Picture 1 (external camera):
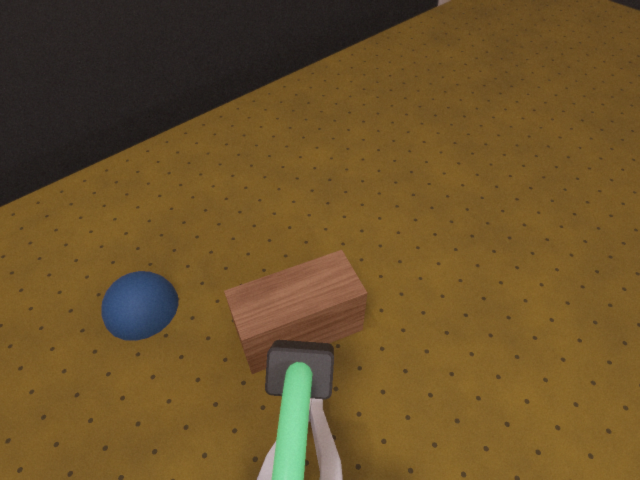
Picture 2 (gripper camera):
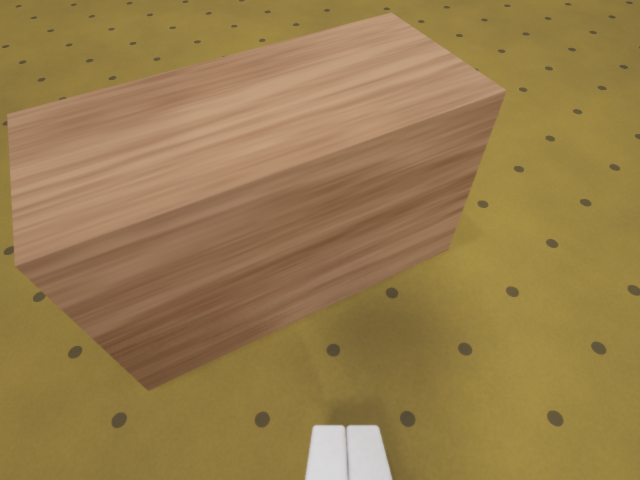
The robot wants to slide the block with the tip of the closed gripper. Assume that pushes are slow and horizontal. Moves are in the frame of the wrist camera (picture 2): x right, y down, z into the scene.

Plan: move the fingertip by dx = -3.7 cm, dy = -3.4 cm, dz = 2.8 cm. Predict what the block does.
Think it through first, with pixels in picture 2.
The push goes from (345, 447) to (205, 271).
In picture 2, it goes mostly up.
The center of mass is at (273, 196). Projected to the push's height, it's at (277, 221).
The push's line passes left of the center of mass.
Pushing up, left of the center of mass, turns it clockwise.
Answer: It slides, and turns clockwise by about 20° (seen from above).
